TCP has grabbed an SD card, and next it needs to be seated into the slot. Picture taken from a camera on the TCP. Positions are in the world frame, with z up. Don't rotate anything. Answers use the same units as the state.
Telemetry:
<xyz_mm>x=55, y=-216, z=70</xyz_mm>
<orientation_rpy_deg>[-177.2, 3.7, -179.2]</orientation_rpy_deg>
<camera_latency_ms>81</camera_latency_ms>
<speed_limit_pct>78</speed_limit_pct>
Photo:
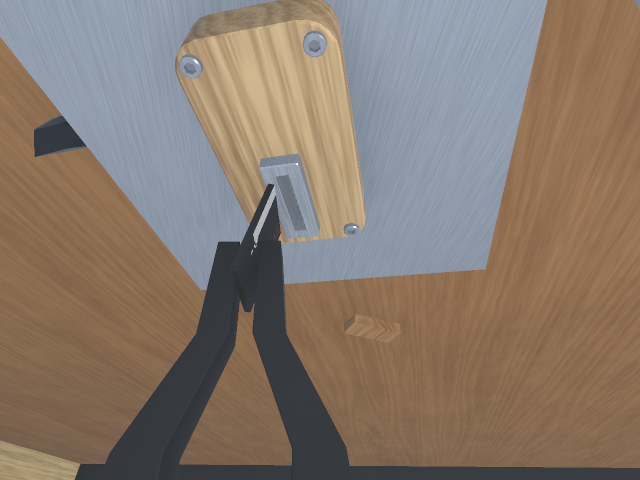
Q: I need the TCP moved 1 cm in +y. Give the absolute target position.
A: x=55, y=-206, z=70

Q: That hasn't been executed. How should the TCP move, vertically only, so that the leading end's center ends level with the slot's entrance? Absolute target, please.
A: x=55, y=-216, z=69

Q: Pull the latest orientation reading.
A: [-177.2, 3.7, -179.2]
